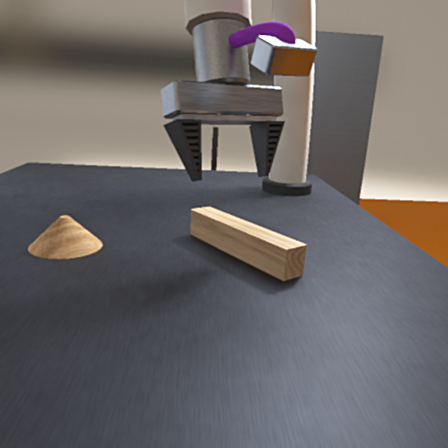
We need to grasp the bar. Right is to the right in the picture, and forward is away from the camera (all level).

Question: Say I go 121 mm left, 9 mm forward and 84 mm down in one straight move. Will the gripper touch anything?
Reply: Yes
